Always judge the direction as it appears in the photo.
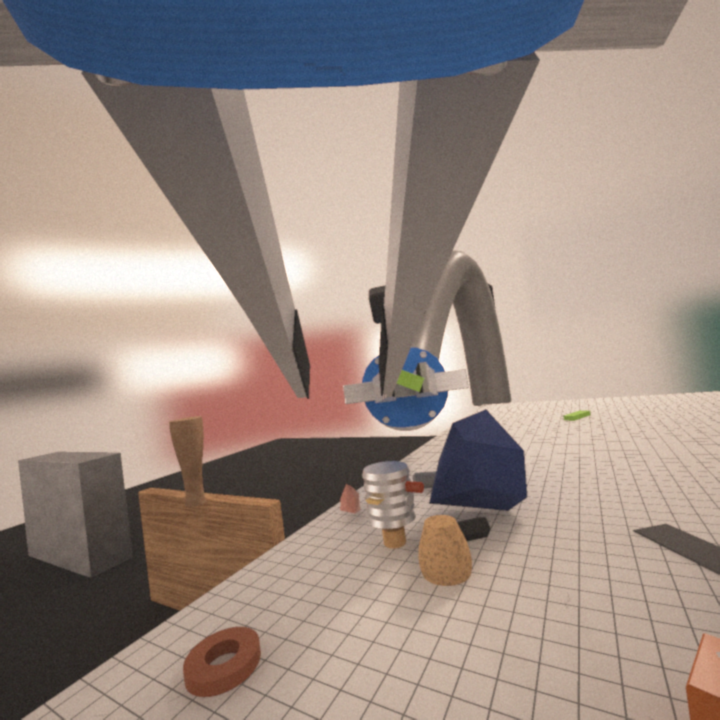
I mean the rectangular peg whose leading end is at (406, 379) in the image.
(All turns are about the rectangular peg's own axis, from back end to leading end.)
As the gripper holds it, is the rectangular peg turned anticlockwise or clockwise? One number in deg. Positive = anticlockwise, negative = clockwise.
-28
